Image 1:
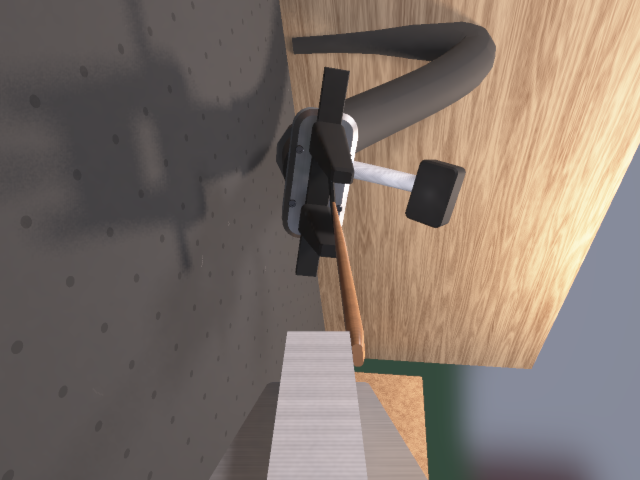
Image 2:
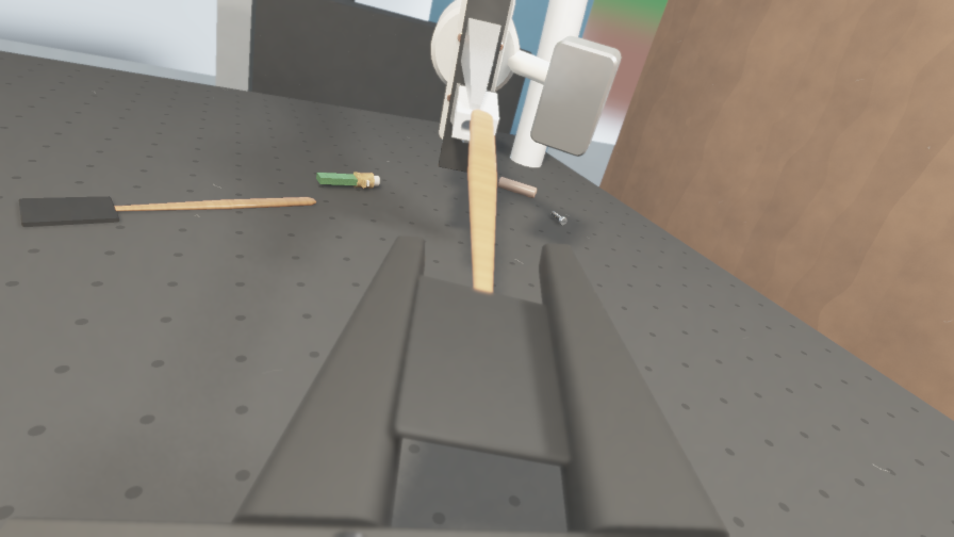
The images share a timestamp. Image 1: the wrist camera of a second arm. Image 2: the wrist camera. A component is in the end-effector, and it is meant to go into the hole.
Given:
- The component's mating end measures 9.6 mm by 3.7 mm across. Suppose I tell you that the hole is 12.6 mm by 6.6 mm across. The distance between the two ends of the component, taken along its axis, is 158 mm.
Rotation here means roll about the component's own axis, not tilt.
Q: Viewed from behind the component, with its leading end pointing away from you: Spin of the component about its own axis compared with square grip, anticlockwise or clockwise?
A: clockwise
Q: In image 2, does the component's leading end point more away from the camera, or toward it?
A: away
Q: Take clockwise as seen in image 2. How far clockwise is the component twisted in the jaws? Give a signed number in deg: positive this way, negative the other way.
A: +14
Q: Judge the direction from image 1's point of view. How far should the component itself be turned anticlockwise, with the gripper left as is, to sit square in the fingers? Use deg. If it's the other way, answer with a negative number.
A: -14
